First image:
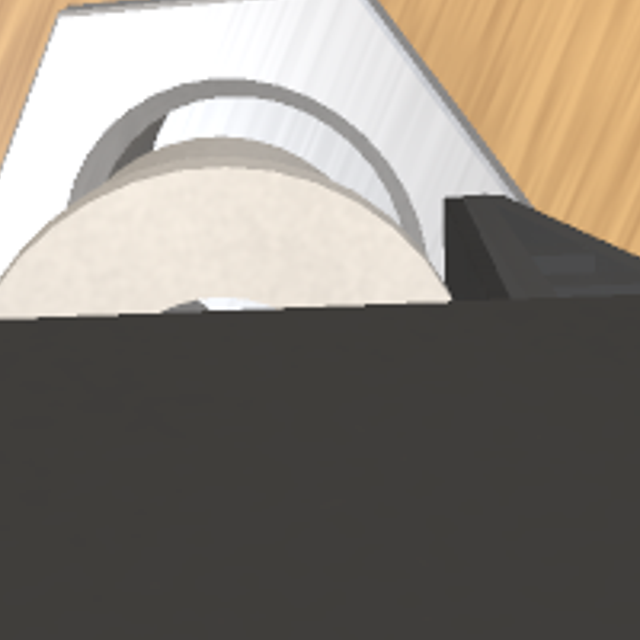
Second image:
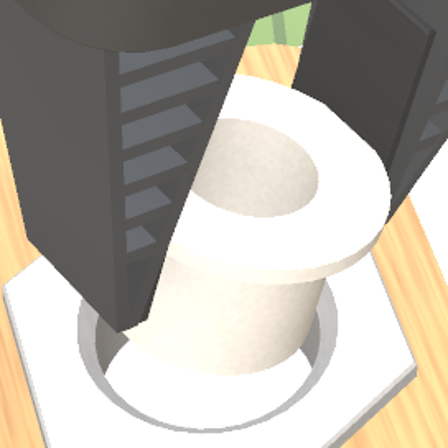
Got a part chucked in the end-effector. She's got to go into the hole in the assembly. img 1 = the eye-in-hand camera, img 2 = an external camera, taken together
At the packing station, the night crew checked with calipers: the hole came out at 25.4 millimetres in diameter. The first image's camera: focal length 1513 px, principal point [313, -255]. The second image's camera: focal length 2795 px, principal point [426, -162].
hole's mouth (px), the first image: [240, 266]
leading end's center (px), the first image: [217, 296]
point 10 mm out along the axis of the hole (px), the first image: [200, 323]
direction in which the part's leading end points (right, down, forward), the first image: [-0.07, -0.05, 1.00]
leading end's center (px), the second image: [206, 298]
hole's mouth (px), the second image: [207, 323]
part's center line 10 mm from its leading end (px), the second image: [226, 231]
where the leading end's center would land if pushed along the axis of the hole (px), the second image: [206, 325]
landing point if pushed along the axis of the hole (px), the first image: [236, 269]
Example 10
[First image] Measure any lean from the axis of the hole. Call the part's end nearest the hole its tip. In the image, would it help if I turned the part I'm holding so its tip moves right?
Yes
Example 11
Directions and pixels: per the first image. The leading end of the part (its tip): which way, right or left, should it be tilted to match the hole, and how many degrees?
Right, 17°
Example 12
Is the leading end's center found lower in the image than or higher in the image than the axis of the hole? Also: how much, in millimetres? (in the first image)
0.2 mm lower
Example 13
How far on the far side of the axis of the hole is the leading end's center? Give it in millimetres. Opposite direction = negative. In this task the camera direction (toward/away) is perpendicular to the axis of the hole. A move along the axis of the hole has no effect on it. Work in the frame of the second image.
-0.3
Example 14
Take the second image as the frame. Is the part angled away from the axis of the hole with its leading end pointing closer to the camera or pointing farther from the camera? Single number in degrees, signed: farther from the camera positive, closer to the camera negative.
-11
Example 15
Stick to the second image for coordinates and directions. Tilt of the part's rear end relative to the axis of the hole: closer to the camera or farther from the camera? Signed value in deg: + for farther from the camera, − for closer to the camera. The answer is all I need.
11
